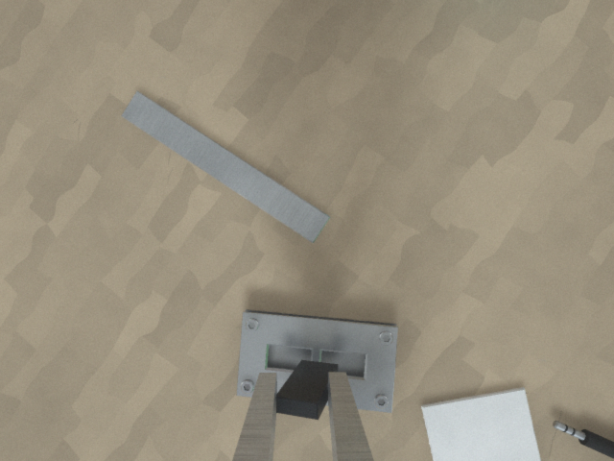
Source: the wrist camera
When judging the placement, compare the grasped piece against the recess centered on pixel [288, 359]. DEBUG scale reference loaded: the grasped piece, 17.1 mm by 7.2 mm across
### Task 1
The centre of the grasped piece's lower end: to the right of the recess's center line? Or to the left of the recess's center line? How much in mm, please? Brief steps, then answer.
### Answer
Leading end at (320, 369), recess at (288, 359)
Gap along the axis ≈ 9.5 mm
Pushed straight in, it lands at (321, 362)
Its miss has a component of 31.8 px right
Scale that way ≈ 2.12 px/mm
Offset = 31.8 / 2.12 = 15.0 mm
=> Right, 15.0 mm

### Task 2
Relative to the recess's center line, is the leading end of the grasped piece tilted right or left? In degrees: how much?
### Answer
Right, 11°

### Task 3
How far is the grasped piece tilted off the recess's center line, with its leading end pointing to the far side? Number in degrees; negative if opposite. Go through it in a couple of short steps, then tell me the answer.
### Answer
If it were straight, the grasped piece would be seen about 18° from end-on
It's seen about 33° from end-on
Its rear end leans 33 - 18 = 15° to the far side, so its leading end points to the near side
=> -15

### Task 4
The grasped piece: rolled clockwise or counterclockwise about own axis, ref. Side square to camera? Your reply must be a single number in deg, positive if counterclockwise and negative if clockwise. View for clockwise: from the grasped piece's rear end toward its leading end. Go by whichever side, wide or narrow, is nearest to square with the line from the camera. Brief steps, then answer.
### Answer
Across its leading end, its midline runs from (303, 366) to (337, 371)
Square to the camera, that would run from (304, 358) to (335, 379)
So it's rolled about 30° counterclockwise
=> 30

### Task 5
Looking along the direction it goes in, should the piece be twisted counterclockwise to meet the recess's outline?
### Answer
No.

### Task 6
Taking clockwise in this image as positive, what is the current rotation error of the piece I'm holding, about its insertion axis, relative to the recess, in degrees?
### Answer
-5°

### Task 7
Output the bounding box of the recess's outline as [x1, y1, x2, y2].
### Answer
[266, 345, 311, 372]

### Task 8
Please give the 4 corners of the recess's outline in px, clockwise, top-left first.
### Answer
(268, 345), (311, 350), (309, 372), (266, 368)

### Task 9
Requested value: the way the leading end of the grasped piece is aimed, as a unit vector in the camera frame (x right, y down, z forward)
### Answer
[0.33, -0.18, 0.93]

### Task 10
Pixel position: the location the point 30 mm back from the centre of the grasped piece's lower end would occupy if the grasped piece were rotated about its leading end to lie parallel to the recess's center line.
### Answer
(316, 394)

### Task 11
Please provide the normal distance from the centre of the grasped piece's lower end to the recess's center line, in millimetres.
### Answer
15.3 mm

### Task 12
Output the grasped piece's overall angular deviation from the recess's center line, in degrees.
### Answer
18°
